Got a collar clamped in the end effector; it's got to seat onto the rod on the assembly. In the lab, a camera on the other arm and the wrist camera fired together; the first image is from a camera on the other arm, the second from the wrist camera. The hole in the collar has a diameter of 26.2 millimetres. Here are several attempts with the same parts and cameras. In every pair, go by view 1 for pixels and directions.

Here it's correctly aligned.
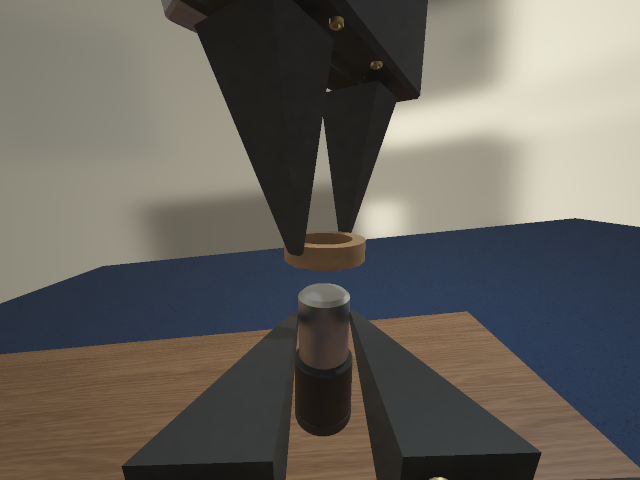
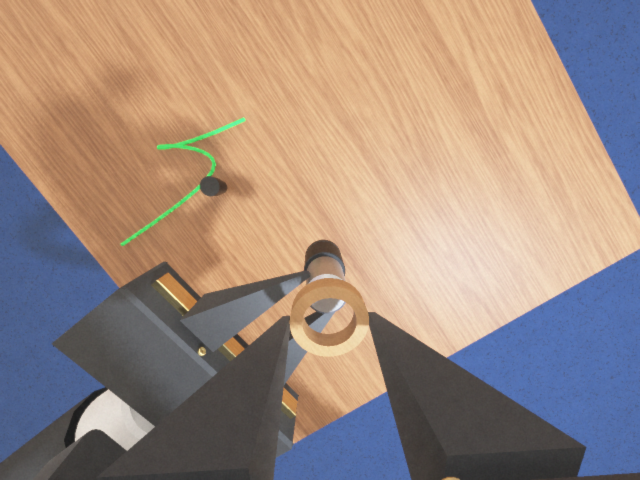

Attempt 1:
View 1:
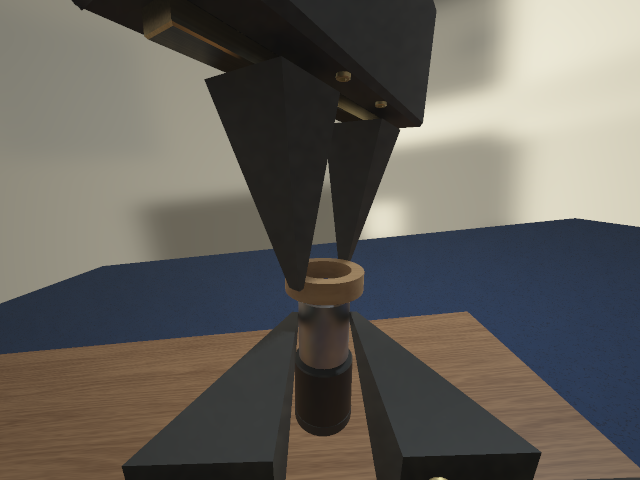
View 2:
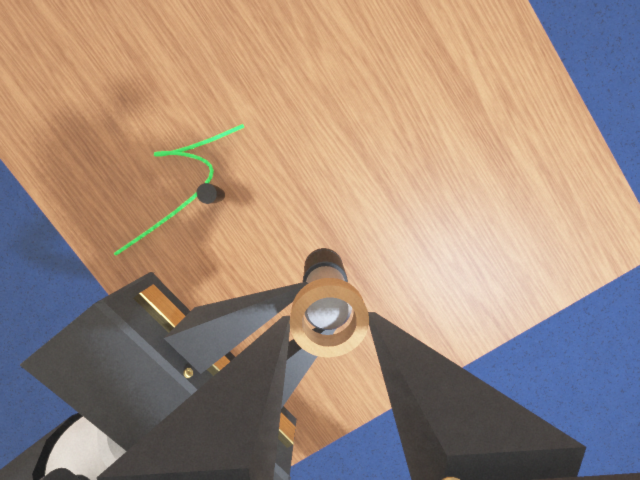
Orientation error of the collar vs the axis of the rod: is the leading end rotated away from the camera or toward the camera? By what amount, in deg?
0°

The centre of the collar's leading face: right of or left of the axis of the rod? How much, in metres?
0.0000 m
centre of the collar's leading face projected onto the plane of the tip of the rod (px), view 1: [324, 291]

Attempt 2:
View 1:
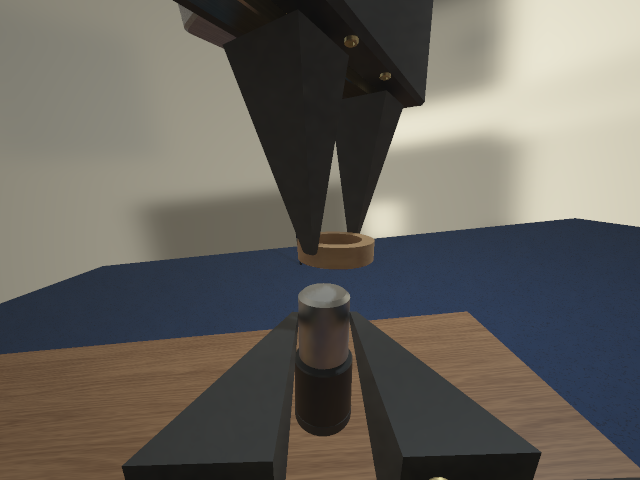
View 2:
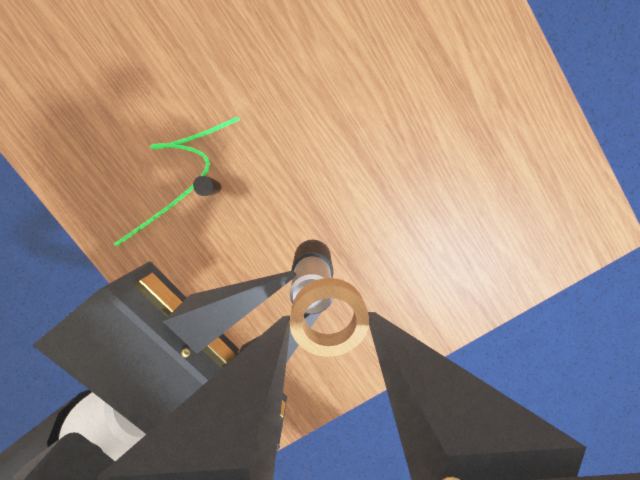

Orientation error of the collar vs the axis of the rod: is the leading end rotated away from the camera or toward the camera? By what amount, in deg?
0°

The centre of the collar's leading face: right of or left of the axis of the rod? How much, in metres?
right, 0.0054 m
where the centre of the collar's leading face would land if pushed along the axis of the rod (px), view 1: [334, 286]

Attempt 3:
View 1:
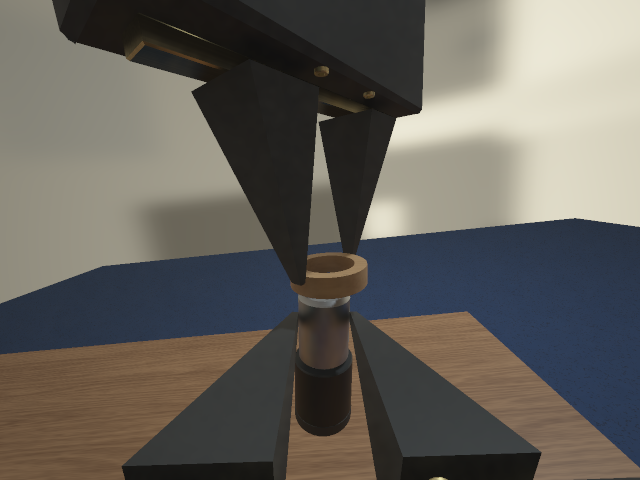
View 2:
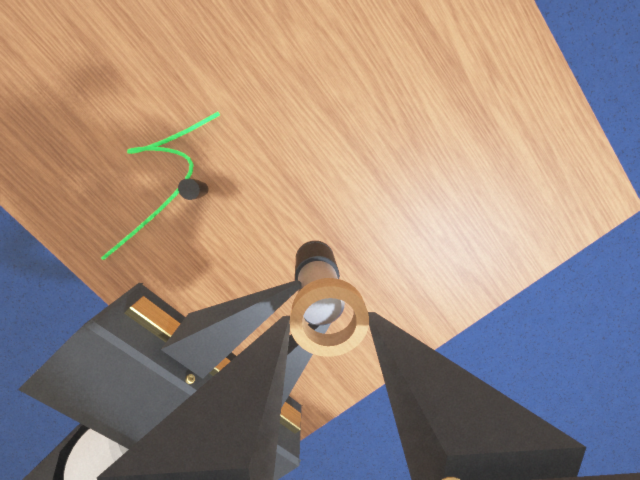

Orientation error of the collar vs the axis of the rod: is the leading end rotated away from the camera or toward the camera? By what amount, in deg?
away, 1°

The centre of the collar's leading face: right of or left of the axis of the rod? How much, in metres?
right, 0.0023 m
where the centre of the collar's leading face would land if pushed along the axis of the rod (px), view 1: [328, 289]

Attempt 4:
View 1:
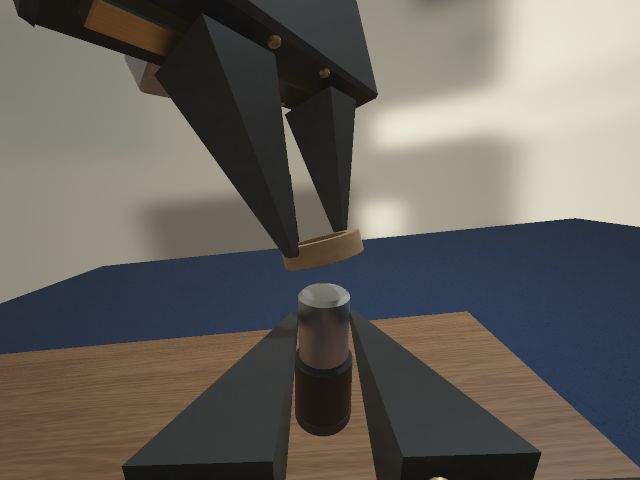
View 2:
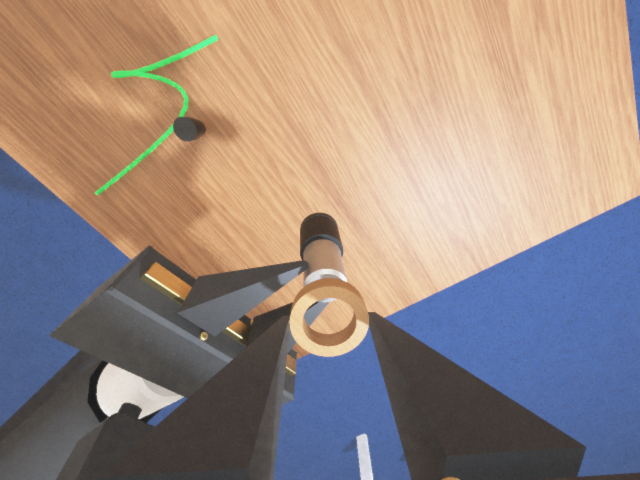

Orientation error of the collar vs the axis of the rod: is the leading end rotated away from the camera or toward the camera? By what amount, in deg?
toward, 8°

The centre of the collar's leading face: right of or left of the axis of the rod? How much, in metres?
right, 0.0001 m
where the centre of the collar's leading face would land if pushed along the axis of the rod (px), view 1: [324, 291]
